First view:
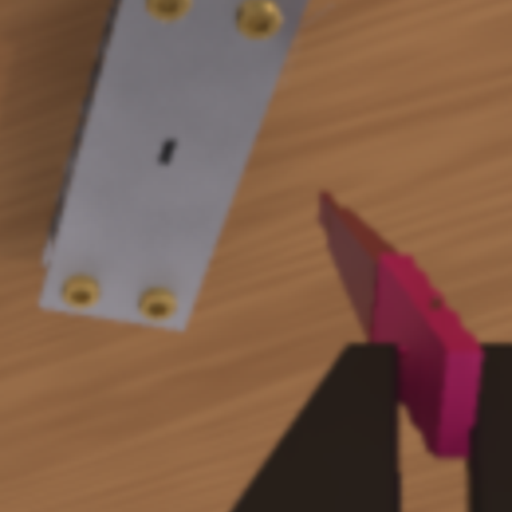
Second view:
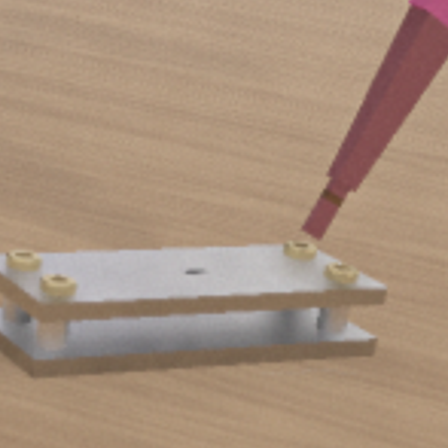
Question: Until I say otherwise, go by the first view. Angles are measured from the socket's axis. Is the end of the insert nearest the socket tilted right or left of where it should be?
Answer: left
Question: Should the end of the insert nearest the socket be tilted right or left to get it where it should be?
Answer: right
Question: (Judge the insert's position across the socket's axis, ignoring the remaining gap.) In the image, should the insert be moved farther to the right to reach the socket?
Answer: No
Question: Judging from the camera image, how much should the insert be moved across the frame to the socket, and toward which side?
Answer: 20.5 mm toward the left
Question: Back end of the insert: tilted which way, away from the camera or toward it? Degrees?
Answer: Toward the camera, 25°
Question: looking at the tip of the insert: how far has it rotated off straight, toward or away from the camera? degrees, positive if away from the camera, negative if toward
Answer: +25°
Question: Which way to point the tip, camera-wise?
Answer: Toward the camera.
